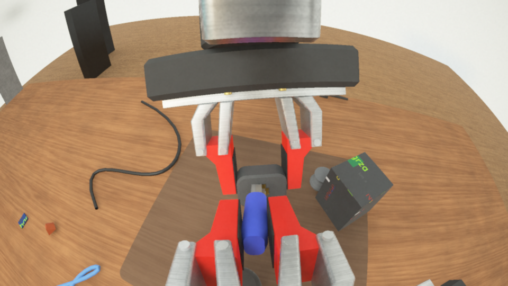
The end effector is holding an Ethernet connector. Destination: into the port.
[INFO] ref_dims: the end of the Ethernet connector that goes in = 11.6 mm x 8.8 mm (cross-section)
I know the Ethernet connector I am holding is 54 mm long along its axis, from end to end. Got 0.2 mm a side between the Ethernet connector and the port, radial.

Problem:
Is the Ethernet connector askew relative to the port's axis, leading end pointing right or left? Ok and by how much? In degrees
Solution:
4° right
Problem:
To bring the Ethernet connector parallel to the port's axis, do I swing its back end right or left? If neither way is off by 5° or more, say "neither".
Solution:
neither
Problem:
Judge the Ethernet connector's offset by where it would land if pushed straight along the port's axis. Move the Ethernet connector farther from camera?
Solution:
Yes
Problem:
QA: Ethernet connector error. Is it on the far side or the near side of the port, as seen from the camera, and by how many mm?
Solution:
Near side, 3.9 mm
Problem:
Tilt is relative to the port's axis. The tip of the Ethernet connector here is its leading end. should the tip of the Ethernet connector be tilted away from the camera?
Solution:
no
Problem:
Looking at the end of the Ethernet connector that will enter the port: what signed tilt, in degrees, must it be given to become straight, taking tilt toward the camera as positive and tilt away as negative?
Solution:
6°
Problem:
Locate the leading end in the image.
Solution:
(257, 191)
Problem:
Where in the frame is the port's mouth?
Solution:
(260, 191)
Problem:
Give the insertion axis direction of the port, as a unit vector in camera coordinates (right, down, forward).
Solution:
[-0.04, -0.35, 0.94]
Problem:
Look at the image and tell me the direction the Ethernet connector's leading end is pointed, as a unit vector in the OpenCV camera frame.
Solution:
[0.04, -0.26, 0.97]
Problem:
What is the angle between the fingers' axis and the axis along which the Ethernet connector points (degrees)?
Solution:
7
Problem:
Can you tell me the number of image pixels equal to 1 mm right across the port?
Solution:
1.4
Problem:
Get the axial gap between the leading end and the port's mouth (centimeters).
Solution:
0.53
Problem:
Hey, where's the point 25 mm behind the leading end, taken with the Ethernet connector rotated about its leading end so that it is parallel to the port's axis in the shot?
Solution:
(259, 215)
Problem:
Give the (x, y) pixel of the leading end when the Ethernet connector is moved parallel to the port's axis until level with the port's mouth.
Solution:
(256, 187)
